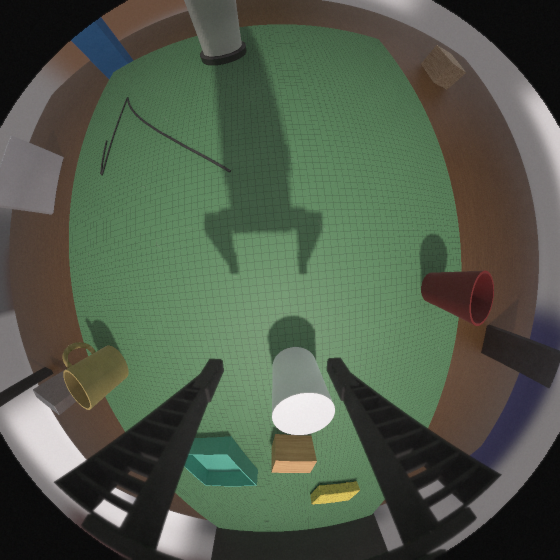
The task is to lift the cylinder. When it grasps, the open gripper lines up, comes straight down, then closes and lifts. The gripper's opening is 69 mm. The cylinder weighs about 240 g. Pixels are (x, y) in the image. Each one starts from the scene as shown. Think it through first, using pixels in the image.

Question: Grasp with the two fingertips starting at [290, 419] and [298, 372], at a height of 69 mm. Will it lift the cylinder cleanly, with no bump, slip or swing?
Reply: Way in: clear.
The fingers overlap it by 28 mm from their tips.
Width at the pads: 58 mm
Once gripped, the pads press on it about 10° from head-on.
Weight: about 240 g
Center of mass: [298, 387], 7 mm horizontally from the middle of where it's gripped
The pads can hold that.
Answer: Yes.

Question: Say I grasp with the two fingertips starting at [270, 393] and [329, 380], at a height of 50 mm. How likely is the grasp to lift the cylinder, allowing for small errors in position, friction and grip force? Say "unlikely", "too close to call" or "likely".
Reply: Way in: clear.
The fingers overlap it by 48 mm from their tips.
Width at the pads: 59 mm
Once gripped, the pads press on it head-on.
Weight: about 240 g
Center of mass: [298, 387], 1 mm horizontally from the middle of where it's gripped
The pads can hold that.
Answer: likely

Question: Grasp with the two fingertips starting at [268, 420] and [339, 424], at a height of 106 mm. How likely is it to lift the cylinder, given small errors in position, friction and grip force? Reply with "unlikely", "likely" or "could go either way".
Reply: Way in: clear.
Between the pads: nothing. They close 8 mm short of it.
Answer: unlikely

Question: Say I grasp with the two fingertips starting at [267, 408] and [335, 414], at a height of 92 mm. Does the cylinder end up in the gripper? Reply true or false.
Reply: Way in: clear.
The fingers overlap it by 6 mm from their tips.
Width at the pads: 59 mm
Once gripped, the pads press on it head-on.
Weight: about 240 g
Center of mass: [298, 387], 1 mm horizontally from the middle of where it's gripped
The pads can hold that.
Answer: true

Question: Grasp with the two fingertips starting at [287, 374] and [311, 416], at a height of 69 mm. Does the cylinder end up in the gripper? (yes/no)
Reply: Way in: clear.
The fingers overlap it by 29 mm from their tips.
Width at the pads: 59 mm
Once gripped, the pads press on it head-on.
Weight: about 240 g
Center of mass: [298, 387], 1 mm horizontally from the middle of where it's gripped
The pads can hold that.
Answer: yes

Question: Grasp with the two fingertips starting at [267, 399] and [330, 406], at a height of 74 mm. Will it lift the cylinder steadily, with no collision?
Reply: Way in: clear.
The fingers overlap it by 24 mm from their tips.
Width at the pads: 59 mm
Once gripped, the pads press on it about 5° from head-on.
Weight: about 240 g
Center of mass: [298, 387], 5 mm horizontally from the middle of where it's gripped
The pads can hold that.
Answer: Yes.

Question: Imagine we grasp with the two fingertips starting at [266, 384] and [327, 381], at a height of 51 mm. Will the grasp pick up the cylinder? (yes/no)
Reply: Way in: clear.
The fingers overlap it by 47 mm from their tips.
Width at the pads: 58 mm
Once gripped, the pads press on it about 5° from head-on.
Weight: about 240 g
Center of mass: [298, 387], 7 mm horizontally from the middle of where it's gripped
The pads can hold that.
Answer: yes
